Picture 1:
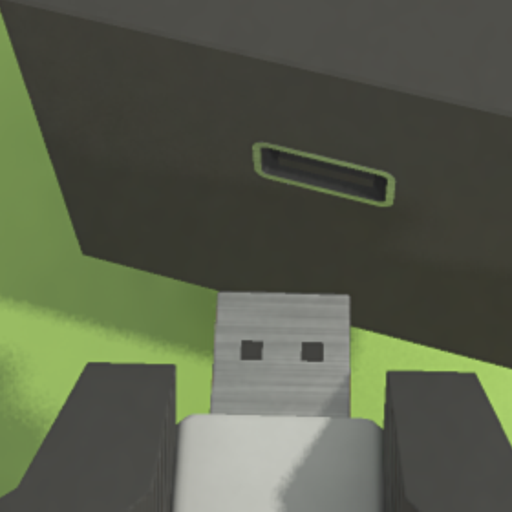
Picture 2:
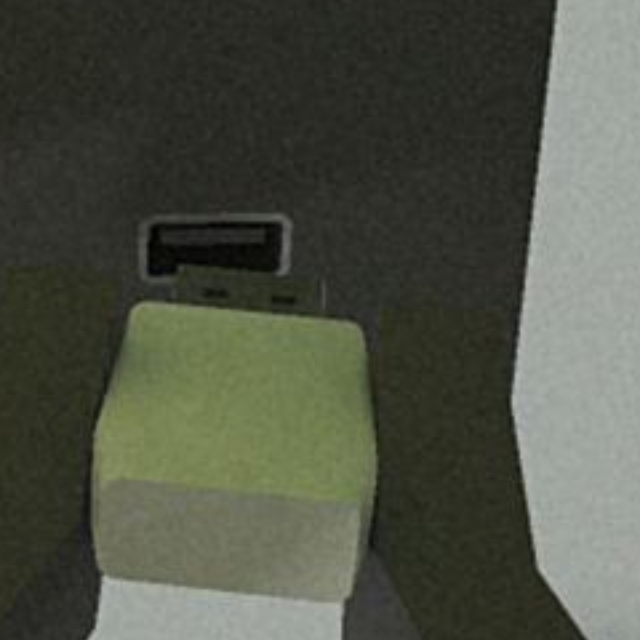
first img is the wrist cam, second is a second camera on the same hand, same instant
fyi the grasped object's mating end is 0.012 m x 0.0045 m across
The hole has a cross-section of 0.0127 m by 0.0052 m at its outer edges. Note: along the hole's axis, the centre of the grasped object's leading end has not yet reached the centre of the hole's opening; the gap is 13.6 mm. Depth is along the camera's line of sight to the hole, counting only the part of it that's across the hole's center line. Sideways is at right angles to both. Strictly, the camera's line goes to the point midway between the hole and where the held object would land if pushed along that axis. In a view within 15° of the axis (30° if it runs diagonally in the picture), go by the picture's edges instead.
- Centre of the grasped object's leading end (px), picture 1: [283, 302]
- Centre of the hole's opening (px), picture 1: [323, 174]
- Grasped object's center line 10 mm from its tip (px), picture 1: [280, 408]
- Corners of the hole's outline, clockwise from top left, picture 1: [259, 145], [388, 176], [385, 203], [261, 172]
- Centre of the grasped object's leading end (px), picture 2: [249, 296]
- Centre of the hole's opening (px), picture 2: [215, 248]
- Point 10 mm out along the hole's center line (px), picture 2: [239, 288]
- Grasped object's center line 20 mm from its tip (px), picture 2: [239, 405]
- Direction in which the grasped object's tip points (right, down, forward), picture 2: [0.08, -0.27, 0.96]
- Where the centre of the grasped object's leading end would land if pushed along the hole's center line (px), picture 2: [215, 241]
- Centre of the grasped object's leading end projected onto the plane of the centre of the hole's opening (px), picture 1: [322, 178]
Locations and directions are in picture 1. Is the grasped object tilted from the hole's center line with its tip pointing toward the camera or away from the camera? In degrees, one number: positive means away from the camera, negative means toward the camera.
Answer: 3
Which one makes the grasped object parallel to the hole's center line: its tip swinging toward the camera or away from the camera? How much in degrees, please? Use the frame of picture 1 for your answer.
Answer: 3° toward
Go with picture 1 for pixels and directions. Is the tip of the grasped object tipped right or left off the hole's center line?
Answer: Left
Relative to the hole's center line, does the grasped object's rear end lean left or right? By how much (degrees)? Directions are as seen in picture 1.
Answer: 15° right
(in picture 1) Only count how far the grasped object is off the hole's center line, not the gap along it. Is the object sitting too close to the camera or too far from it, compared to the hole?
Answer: Too far
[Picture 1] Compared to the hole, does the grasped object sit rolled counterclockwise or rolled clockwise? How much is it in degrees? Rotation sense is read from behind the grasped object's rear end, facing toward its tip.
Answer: 2° clockwise
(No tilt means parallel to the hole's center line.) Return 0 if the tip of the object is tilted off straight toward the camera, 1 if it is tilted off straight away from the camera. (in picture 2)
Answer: 1
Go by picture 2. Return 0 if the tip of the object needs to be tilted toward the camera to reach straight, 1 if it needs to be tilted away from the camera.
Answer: 0
